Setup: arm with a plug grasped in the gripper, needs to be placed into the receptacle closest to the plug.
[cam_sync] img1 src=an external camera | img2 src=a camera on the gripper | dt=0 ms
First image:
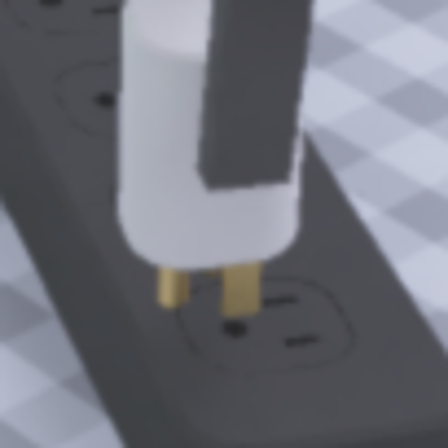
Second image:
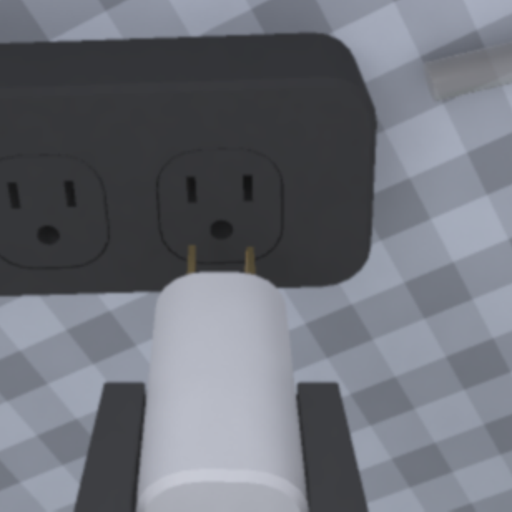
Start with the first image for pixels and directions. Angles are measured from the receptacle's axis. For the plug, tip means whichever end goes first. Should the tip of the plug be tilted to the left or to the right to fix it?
The tip should be tilted to the left.
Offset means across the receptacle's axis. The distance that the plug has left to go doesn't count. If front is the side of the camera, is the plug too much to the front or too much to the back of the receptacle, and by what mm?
Too much to the front, 4.2 mm.
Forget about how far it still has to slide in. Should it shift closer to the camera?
No
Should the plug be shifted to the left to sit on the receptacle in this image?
No
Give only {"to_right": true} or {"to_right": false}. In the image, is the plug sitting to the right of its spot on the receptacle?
{"to_right": false}
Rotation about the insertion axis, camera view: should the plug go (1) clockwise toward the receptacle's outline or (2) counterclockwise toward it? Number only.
2
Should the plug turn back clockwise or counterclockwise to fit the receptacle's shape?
counterclockwise
